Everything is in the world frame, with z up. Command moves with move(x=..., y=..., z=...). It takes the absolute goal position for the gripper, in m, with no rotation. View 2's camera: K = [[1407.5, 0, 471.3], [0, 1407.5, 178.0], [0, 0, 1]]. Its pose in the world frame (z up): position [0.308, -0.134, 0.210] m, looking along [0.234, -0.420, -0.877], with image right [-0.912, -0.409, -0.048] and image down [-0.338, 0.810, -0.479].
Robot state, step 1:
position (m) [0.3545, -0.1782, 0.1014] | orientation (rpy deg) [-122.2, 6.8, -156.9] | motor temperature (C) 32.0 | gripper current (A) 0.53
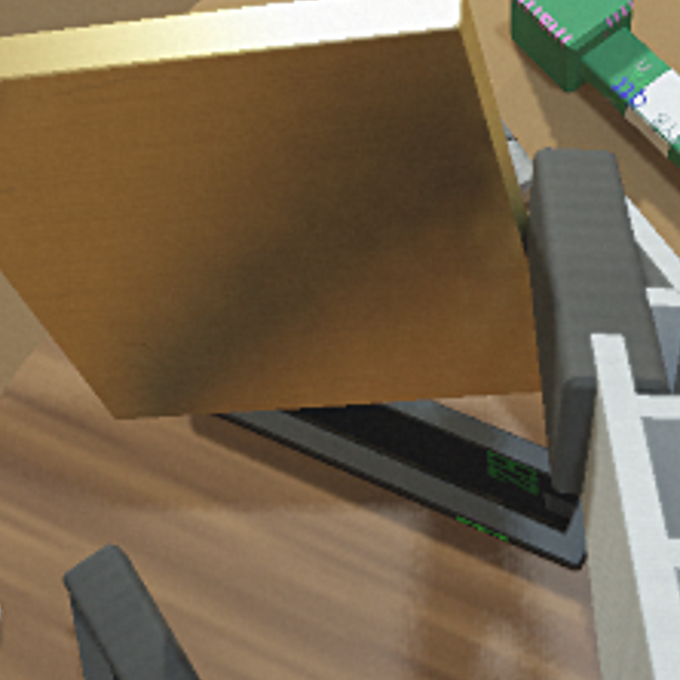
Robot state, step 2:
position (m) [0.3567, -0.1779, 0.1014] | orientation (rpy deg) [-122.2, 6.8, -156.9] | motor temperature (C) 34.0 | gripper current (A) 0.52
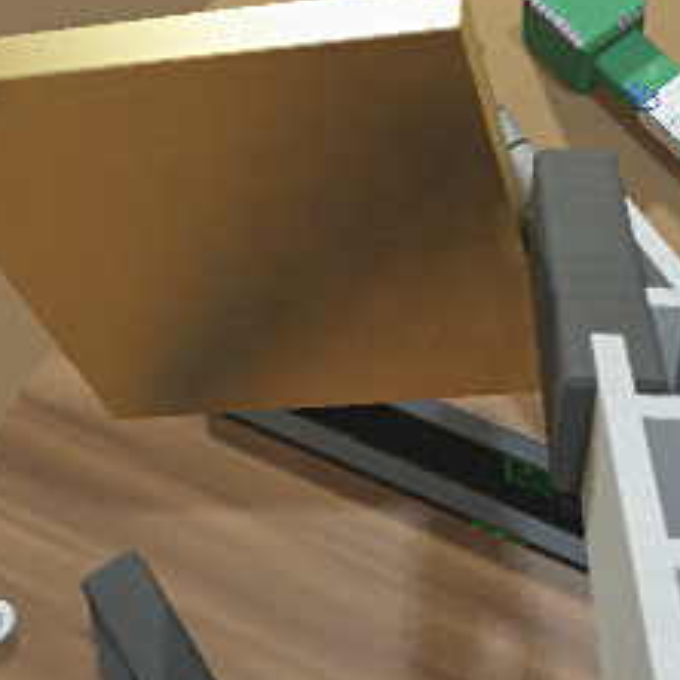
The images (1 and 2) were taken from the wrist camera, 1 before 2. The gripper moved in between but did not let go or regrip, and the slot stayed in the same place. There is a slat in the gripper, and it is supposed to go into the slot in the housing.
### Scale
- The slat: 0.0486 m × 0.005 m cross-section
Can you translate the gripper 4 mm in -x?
move(x=0.3527, y=-0.1779, z=0.1014)
